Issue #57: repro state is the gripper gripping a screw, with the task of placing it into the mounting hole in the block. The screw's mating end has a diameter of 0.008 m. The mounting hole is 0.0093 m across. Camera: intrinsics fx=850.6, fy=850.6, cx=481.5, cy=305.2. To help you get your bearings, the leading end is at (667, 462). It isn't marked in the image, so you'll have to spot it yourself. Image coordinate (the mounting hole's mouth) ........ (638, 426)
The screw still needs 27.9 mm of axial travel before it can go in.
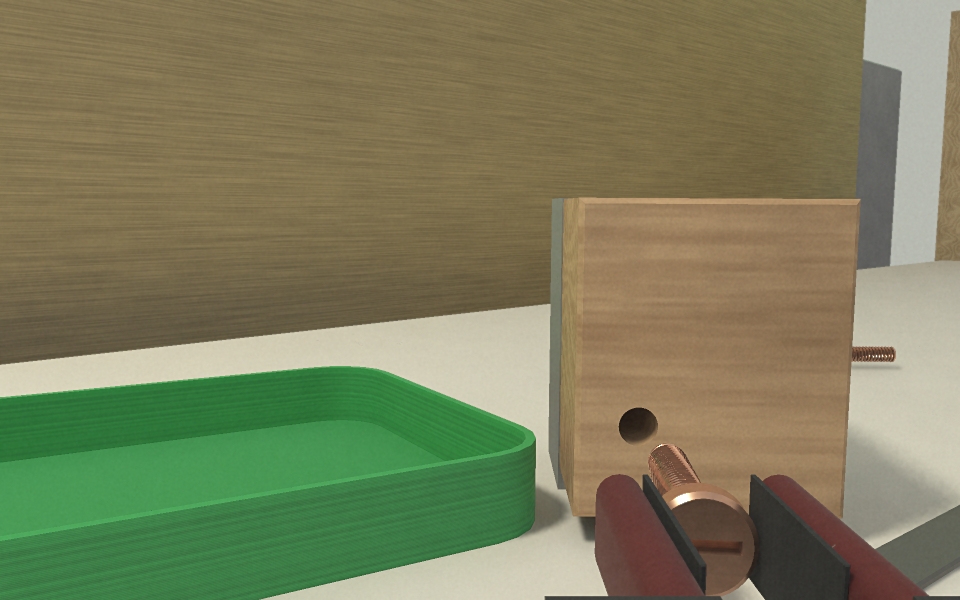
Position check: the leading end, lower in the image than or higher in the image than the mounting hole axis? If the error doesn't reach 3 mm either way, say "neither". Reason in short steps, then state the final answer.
Leading end at (667, 462), mounting hole at (638, 426)
Gap along the axis ≈ 27.9 mm
Pushed straight in, it lands at (642, 426)
Its miss has a component of 0.0 px toward the top of the picture
Scale that way ≈ 4.16 px/mm
Offset = 0.0 / 4.16 = 0.0 mm
Final answer: neither
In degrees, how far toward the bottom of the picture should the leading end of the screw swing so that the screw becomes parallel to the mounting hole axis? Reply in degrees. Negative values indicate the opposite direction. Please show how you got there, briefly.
Leading end at (667, 462)
50 mm back along its center line: (699, 537)
If it were straight, that would be at (739, 565)
The difference has a component of 26.8 px toward the top of the picture
At about 6.67 px/mm, that's 26.8 / 6.67 = 4.0 mm
Its back end leans asin(4.0 / 50) = 5° that way, so its leading end points toward the bottom of the picture
Final answer: -5
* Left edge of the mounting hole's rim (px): (618, 426)
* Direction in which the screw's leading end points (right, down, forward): [0.12, -0.03, 0.99]
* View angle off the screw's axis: 13°
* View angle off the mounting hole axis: 18°
